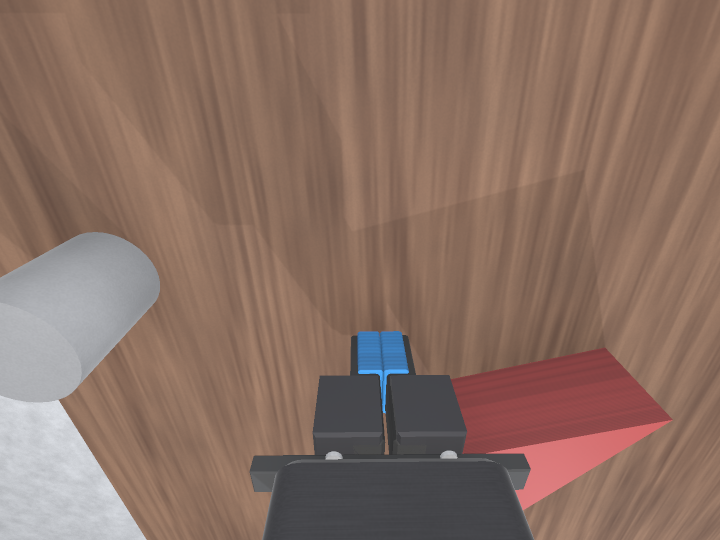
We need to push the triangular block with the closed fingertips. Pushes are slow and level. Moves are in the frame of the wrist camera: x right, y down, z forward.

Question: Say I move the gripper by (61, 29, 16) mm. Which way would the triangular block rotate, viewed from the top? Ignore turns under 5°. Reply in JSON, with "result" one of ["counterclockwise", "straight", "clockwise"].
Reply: {"result": "counterclockwise"}
